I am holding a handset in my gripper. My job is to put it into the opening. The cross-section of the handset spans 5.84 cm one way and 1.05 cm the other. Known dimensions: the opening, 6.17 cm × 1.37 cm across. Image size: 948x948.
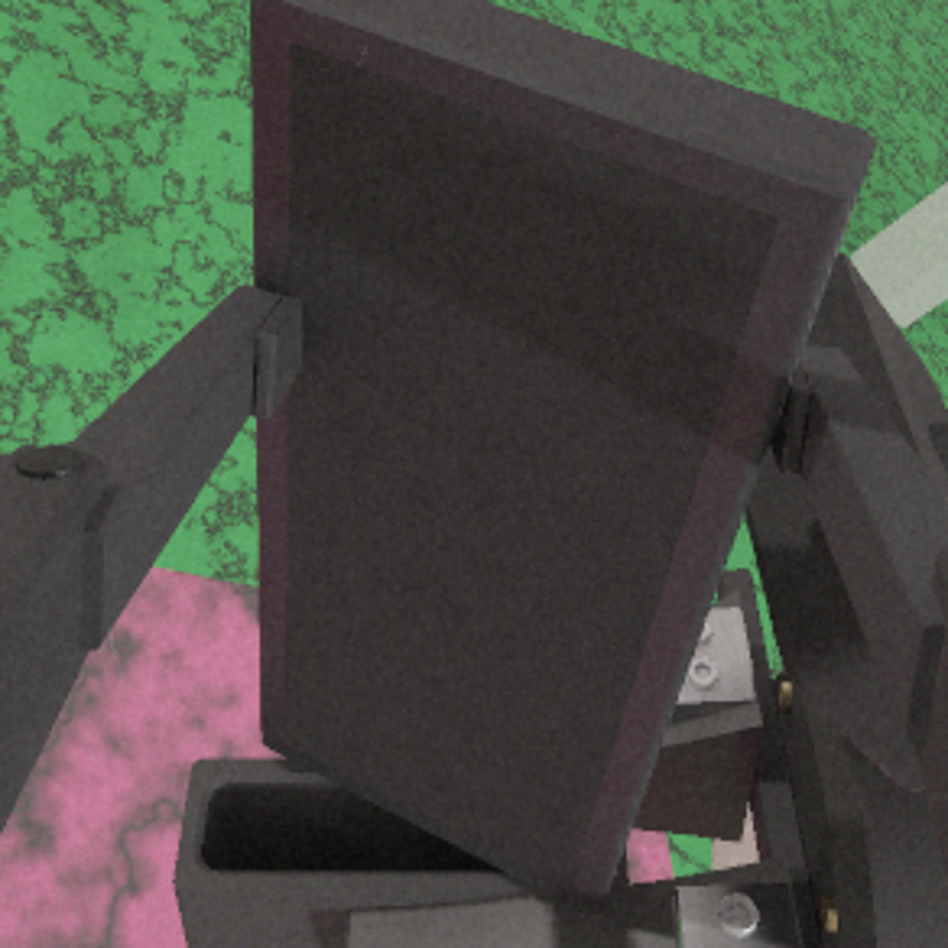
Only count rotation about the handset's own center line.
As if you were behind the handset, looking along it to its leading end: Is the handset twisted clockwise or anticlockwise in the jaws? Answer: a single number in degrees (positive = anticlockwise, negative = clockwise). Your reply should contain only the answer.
-20
